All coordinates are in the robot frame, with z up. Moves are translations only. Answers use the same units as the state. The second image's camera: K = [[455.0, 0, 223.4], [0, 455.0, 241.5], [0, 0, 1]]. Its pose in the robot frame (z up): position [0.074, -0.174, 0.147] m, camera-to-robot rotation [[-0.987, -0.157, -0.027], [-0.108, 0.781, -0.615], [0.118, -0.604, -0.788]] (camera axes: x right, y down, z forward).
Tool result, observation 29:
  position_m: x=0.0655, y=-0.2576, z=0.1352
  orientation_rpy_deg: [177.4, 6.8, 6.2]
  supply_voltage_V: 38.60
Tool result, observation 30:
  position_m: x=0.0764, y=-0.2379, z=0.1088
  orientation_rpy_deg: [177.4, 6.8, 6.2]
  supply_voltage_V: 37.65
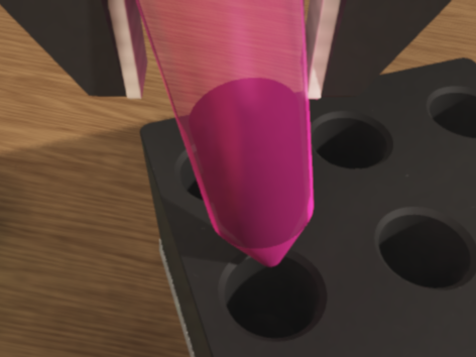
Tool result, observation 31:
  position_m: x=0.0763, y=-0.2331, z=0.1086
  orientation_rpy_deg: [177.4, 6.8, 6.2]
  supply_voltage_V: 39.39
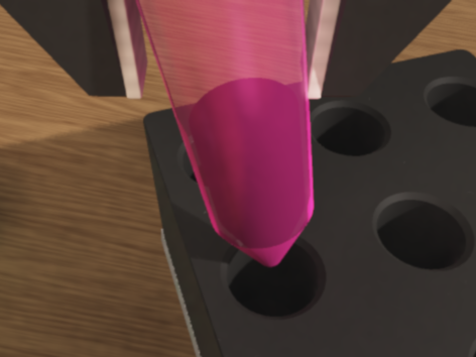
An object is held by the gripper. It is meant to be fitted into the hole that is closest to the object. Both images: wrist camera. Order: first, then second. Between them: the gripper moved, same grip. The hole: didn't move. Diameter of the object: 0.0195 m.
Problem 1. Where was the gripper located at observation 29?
x=0.0655, y=-0.2576, z=0.1352
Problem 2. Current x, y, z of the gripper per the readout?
x=0.0763, y=-0.2331, z=0.1086
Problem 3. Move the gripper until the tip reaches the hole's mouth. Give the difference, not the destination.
x=-0.0013, y=0.0015, z=-0.0031
